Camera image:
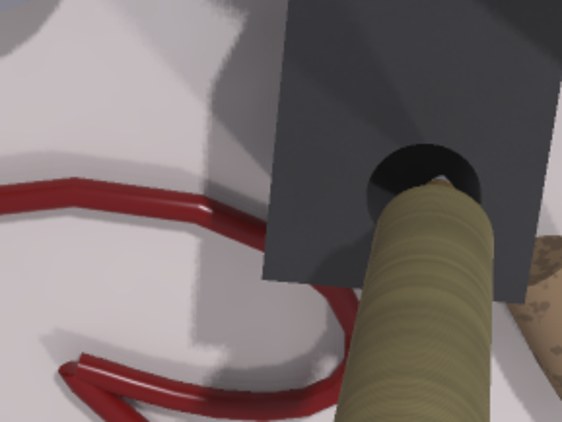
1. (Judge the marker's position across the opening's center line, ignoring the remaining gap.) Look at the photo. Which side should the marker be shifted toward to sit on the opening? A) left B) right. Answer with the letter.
A
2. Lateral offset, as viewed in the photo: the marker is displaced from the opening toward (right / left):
Right
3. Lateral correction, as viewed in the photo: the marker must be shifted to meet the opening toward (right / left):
Left
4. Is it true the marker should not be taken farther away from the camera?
No
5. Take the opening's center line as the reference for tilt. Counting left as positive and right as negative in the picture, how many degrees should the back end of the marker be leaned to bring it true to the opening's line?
-6.3°
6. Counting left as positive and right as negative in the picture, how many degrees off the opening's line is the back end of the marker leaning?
6.3°
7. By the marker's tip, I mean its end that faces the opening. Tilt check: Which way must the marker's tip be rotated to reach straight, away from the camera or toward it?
The tip must be rotated 1.9° toward the camera.
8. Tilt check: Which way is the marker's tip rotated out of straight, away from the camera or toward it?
The tip is rotated 1.9° away from the camera.
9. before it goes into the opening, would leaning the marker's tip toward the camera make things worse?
no
